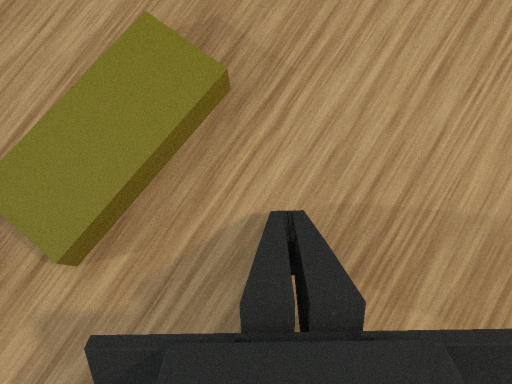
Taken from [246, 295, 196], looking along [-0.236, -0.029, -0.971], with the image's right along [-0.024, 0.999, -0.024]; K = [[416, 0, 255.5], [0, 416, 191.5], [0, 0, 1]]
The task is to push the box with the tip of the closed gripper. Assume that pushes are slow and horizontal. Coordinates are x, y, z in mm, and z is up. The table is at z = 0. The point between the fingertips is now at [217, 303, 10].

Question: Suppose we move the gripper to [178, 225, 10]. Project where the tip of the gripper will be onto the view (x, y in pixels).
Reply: [124, 144]

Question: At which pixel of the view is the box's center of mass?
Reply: [111, 135]

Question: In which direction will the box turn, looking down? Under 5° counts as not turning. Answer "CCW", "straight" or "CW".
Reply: straight

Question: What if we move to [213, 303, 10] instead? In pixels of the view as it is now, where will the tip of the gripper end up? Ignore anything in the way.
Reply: [286, 218]

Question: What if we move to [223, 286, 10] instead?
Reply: [248, 239]
